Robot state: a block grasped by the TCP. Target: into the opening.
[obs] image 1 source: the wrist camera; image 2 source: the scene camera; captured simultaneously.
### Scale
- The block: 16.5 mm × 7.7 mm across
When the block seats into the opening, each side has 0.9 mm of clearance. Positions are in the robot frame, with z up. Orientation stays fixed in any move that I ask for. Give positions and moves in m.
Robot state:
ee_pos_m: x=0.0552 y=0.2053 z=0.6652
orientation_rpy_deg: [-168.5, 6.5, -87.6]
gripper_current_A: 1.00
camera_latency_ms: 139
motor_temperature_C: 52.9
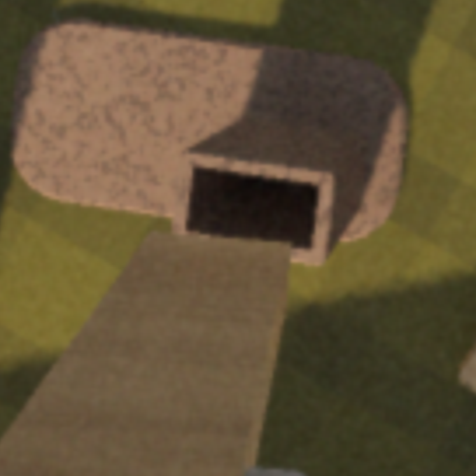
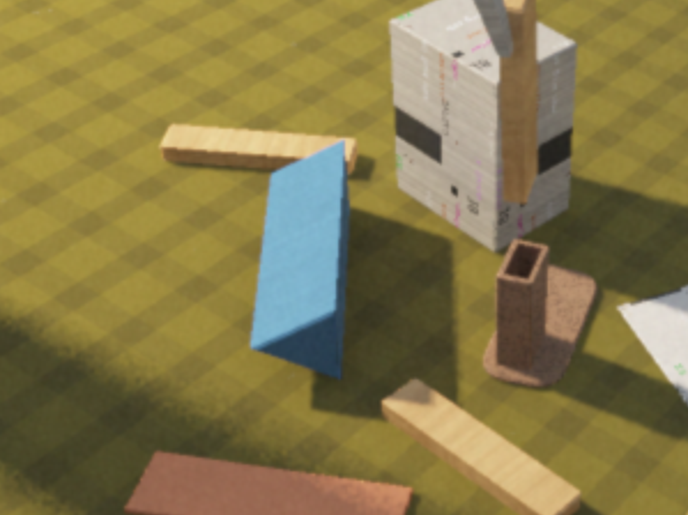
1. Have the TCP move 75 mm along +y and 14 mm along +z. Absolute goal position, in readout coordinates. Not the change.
x=0.0552 y=0.2803 z=0.6792

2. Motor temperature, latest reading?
52.9 C
